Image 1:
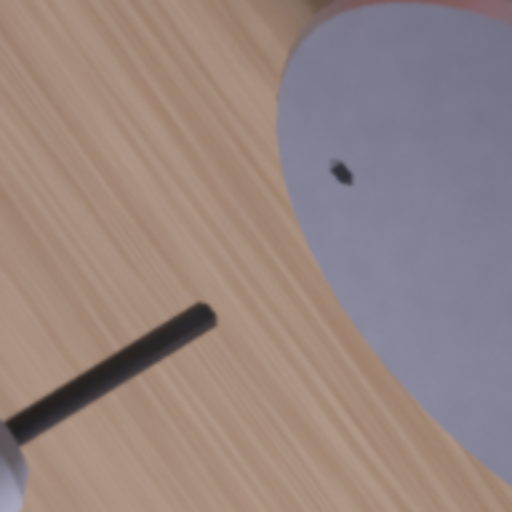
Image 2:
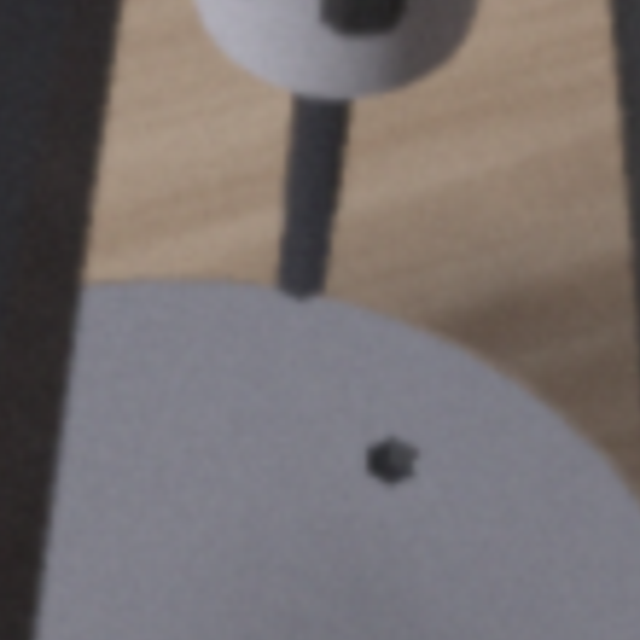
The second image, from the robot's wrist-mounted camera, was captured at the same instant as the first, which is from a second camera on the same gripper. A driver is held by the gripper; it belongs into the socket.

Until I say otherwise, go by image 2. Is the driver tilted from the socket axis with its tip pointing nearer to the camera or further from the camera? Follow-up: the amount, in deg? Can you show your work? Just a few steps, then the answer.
Tip at (301, 280)
30 mm back along its center line: (332, 16)
If it were straight, that would be at (300, 6)
The difference has a component of 8.7 px nearer to the camera
At about 13.59 px/mm, that's 8.7 / 13.59 = 0.6 mm
Its tail end leans asin(0.6 / 30) = 1° that way, so its tip points further from the camera
Answer: 1 degree further
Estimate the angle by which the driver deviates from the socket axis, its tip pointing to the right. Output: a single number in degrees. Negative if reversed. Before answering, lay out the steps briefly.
Tip at (301, 280)
30 mm back along its center line: (332, 16)
If it were straight, that would be at (300, 6)
The difference has a component of 32.8 px to the right
At about 17.39 px/mm, that's 32.8 / 17.39 = 1.9 mm
Its tail end leans asin(1.9 / 30) = 4° that way, so its tip points to the left
Answer: -4
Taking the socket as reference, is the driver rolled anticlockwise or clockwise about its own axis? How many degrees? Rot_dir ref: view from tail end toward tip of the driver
Can't tell exactly from this view: somewhere between 23 degrees clockwise and 7 degrees anticlockwise. A closer look or another angle would help.
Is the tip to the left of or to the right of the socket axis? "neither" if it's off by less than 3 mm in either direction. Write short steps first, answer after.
Tip at (301, 280), socket at (392, 461)
Gap along the axis ≈ 21.9 mm
Pushed straight in, it lands at (302, 436)
Its miss has a component of 90.8 px to the left
Scale that way ≈ 13.81 px/mm
Offset = 90.8 / 13.81 = 6.6 mm
Answer: Left
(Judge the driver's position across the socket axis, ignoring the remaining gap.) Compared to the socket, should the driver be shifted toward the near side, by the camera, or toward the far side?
Toward the near side, 1.9 mm.
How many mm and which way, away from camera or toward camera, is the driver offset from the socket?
1.9 mm away from the camera.
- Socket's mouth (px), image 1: (340, 172)
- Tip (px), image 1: (209, 312)
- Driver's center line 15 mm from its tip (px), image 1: (108, 374)
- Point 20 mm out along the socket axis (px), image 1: (207, 262)
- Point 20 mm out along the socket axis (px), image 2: (399, 322)
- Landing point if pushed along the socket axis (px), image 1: (352, 215)
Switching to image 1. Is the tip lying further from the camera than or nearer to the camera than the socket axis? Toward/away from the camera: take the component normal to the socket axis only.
Further
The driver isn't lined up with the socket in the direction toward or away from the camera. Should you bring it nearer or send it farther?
Nearer
